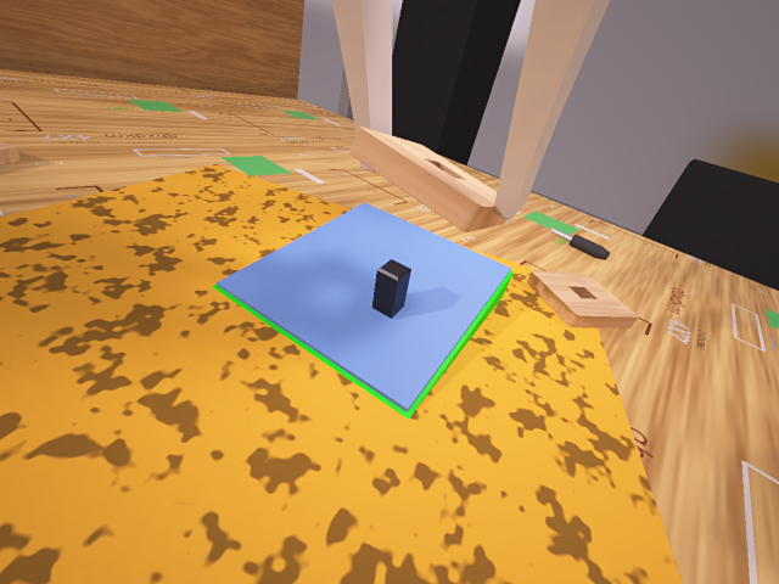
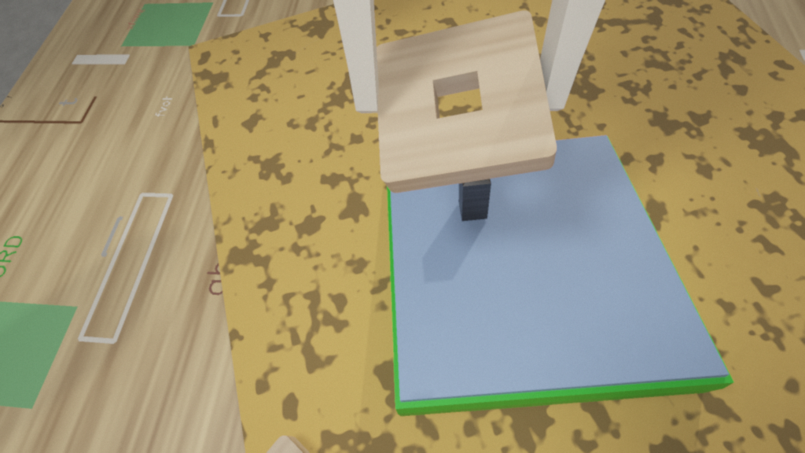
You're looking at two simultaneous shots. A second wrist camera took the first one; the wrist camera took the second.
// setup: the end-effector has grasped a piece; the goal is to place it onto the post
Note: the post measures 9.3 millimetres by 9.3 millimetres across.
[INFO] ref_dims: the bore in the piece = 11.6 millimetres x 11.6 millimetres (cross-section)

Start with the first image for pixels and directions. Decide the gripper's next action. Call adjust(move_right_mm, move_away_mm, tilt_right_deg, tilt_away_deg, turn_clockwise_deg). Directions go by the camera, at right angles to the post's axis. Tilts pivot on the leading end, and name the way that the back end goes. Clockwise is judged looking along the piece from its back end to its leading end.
adjust(-7.9, -2.4, -18, -13, -3)

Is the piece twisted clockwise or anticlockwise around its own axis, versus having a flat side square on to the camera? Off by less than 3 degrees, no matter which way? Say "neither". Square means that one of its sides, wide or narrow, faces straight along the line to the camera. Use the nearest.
clockwise
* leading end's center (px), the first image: (433, 191)
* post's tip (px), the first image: (394, 267)
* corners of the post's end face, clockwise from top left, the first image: (380, 268), (391, 259), (409, 267), (397, 277)
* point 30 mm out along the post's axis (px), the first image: (407, 191)
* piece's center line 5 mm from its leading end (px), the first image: (441, 177)
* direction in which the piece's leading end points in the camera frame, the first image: [-0.44, 0.77, 0.46]
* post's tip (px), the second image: (475, 172)
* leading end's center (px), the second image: (460, 111)
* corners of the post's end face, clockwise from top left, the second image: (462, 165), (484, 163), (488, 180), (465, 182)
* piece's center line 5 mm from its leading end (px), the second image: (458, 100)
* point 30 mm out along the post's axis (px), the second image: (479, 97)
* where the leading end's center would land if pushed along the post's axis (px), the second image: (458, 186)
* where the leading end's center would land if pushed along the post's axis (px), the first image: (416, 268)
